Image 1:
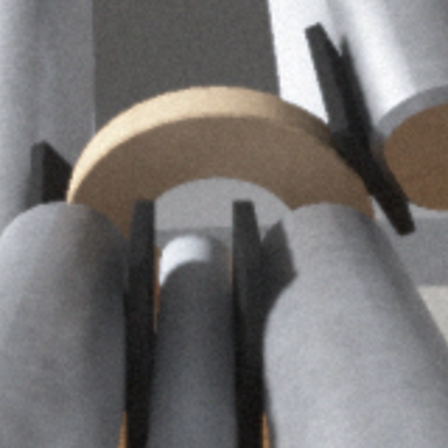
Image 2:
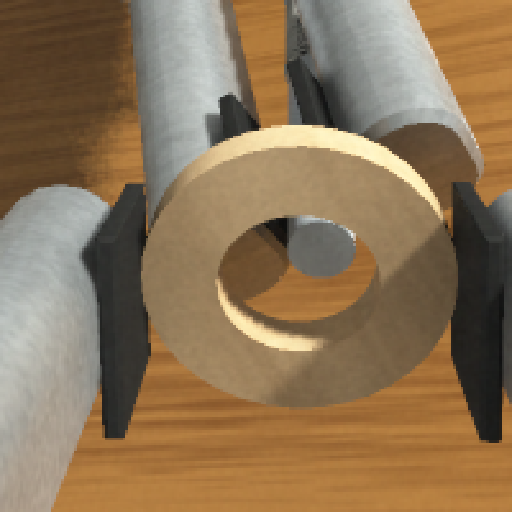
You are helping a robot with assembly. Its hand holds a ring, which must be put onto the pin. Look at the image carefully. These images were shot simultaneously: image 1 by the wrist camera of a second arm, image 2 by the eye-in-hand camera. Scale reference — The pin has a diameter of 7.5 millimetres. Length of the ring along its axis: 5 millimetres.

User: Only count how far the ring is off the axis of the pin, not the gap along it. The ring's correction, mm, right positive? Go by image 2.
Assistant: 2.6 mm
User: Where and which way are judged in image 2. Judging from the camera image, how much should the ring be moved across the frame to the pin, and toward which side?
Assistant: 2.6 mm toward the right
